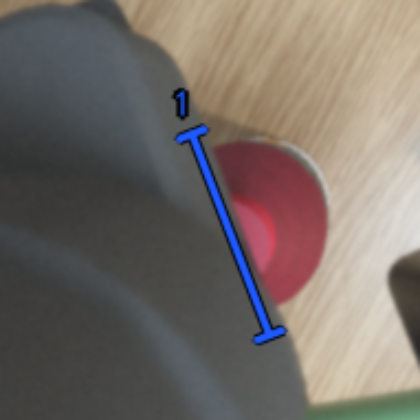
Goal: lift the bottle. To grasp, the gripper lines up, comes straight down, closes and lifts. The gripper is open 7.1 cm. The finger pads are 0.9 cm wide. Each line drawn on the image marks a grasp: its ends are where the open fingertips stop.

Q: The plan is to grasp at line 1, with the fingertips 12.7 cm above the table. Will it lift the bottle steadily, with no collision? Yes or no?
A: Yes
